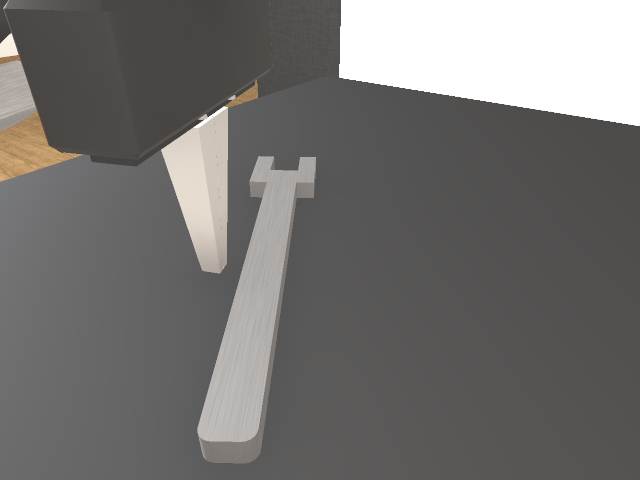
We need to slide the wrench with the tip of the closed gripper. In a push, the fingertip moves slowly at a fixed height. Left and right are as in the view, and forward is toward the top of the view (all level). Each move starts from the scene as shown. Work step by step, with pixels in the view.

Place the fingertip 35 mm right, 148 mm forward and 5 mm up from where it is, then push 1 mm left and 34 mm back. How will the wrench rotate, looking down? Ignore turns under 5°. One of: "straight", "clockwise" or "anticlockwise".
Center of mass: (271, 238)
Path: (287, 165) to (283, 181)
The line of the push goes through the center of mass.
That leaves almost no lever to turn it.
Answer: straight

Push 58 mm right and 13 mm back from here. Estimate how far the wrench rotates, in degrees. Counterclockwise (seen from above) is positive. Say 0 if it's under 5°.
Center of mass: (271, 238)
Path: (214, 268) to (309, 282)
Looking along the push, its line passes 37 mm right of the center of mass.
Pushing on the right turns it counterclockwise.
Answer: 19
